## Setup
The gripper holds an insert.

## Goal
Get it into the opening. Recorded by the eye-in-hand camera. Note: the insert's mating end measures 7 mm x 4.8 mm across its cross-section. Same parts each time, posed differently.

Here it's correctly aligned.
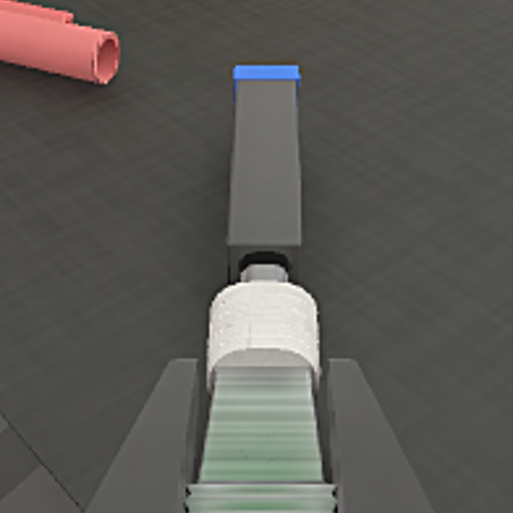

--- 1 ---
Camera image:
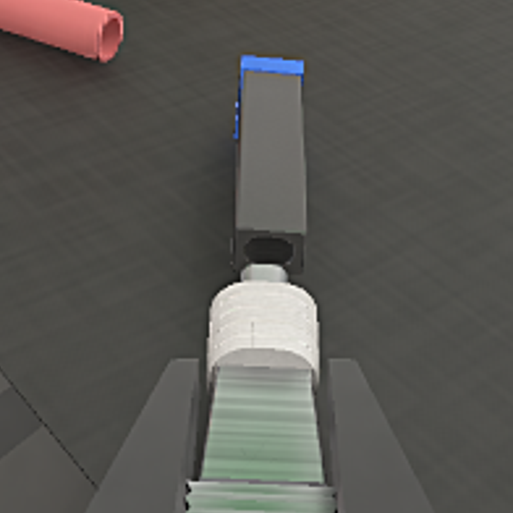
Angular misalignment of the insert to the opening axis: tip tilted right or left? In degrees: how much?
0°
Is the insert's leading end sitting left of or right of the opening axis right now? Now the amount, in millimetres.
left, 1 mm
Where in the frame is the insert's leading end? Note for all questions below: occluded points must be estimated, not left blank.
(263, 275)
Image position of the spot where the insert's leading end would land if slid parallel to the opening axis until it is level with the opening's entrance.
(264, 245)
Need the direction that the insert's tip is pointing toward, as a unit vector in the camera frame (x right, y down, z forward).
[0.00, -0.60, 0.80]

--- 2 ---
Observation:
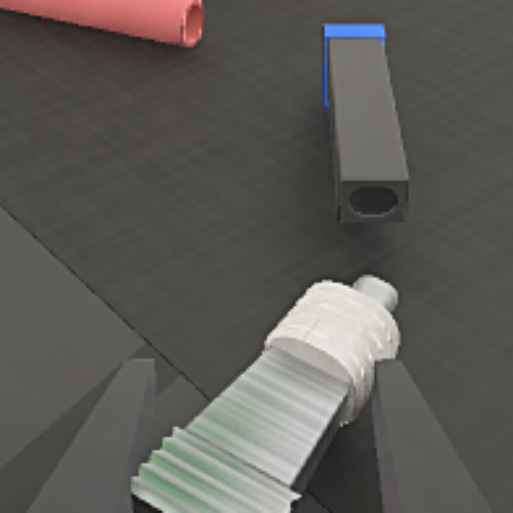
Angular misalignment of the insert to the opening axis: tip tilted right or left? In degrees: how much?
right, 29°
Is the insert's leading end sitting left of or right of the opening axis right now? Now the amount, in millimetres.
left, 1 mm
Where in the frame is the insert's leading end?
(378, 291)
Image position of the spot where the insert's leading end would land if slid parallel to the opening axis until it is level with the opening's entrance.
(367, 207)
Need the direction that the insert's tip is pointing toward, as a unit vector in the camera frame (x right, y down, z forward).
[0.49, -0.49, 0.72]
